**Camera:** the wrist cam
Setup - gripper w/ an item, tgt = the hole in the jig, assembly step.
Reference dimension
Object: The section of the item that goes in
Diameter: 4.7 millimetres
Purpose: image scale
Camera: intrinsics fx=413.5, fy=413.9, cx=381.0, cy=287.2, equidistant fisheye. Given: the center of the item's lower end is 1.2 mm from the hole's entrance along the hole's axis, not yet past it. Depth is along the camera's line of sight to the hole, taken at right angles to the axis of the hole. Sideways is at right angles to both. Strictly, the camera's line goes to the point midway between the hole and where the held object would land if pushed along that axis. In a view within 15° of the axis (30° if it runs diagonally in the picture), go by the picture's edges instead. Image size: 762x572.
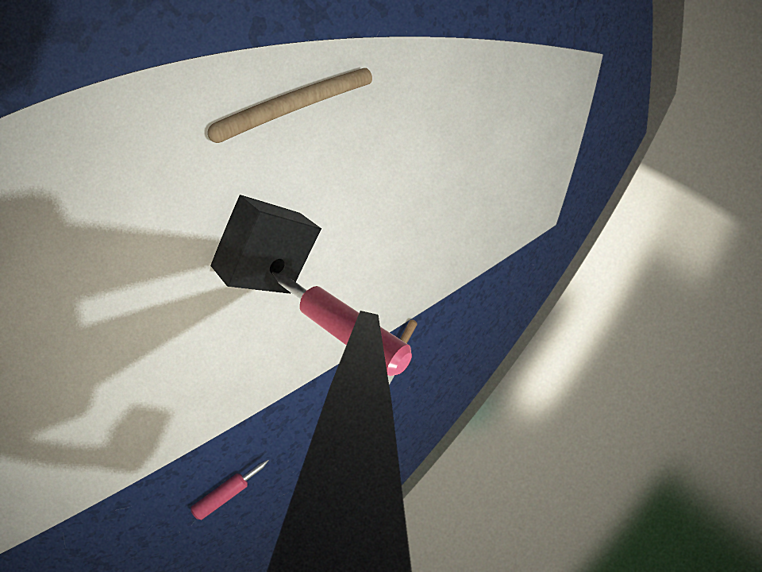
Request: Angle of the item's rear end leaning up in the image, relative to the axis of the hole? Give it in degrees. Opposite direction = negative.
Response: 6
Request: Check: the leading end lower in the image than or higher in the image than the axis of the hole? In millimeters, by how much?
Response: 3.2 mm lower
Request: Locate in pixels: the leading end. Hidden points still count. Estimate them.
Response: (272, 272)
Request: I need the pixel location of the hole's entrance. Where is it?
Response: (277, 267)
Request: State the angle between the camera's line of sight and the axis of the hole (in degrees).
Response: 45
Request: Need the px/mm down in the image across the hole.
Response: 2.3
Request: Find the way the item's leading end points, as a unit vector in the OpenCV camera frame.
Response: [-0.75, -0.44, 0.49]
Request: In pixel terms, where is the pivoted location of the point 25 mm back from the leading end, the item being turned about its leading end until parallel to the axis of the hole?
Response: (304, 303)
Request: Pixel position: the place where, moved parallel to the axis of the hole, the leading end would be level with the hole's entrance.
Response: (271, 271)
